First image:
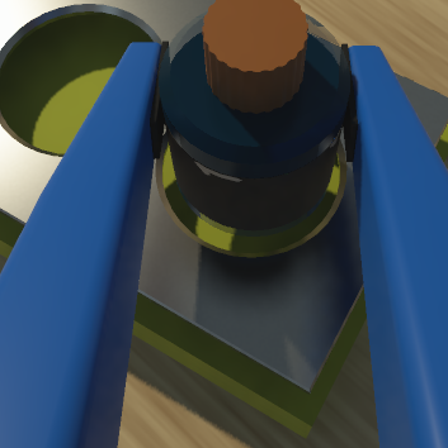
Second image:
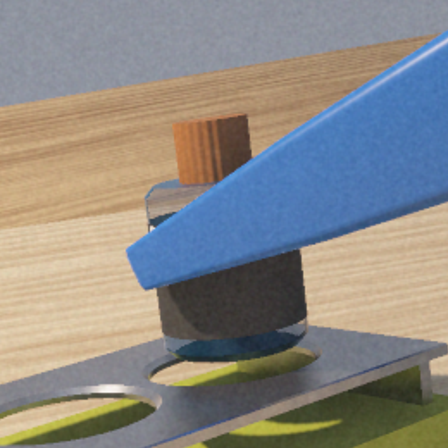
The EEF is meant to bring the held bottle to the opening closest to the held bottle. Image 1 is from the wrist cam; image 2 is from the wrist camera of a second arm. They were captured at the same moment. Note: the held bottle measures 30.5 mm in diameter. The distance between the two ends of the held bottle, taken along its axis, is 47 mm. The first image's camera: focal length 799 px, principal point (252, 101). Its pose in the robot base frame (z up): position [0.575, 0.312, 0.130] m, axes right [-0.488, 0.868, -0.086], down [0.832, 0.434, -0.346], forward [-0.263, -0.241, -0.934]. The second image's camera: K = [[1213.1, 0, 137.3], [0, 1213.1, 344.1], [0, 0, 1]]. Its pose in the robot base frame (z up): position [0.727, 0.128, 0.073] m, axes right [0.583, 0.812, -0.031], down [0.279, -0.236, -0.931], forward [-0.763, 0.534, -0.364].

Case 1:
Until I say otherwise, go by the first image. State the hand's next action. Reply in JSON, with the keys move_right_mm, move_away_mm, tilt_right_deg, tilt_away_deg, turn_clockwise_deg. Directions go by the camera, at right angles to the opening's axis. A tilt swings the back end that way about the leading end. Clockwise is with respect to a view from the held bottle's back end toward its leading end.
{"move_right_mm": -0.4, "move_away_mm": 1.6, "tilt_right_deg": 0, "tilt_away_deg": 0, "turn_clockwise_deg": 0}
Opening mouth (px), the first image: (251, 165)
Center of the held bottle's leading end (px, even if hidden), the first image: (253, 166)
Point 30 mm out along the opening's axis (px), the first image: (252, 89)
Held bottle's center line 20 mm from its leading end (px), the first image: (253, 117)
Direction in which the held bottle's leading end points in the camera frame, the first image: [-0.01, 0.49, 0.87]
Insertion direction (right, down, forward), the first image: [-0.01, 0.49, 0.87]
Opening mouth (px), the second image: (231, 360)
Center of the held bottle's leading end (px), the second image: (237, 346)
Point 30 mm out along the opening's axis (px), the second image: (213, 220)
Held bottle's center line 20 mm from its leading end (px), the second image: (225, 252)
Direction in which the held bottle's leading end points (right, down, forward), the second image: [0.14, 0.97, 0.22]
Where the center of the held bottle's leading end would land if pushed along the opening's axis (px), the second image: (238, 360)
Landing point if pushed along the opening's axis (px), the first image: (253, 172)
